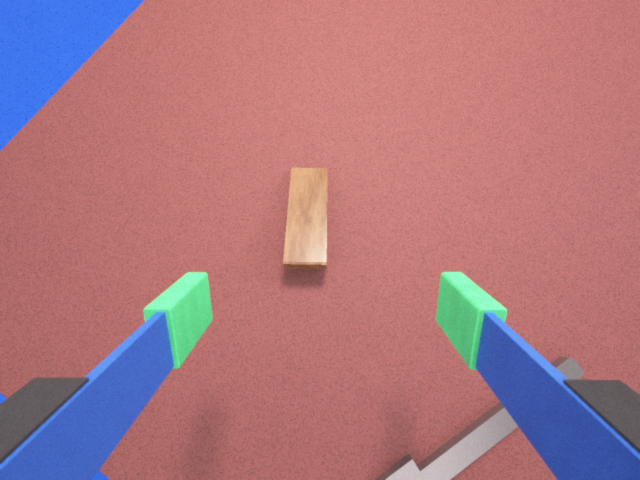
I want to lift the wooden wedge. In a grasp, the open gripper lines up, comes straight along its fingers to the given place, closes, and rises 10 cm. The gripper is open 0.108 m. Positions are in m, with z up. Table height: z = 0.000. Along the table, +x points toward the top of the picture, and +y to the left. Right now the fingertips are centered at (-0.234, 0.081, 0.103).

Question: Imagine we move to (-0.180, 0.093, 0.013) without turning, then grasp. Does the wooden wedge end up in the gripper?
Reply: Yes.
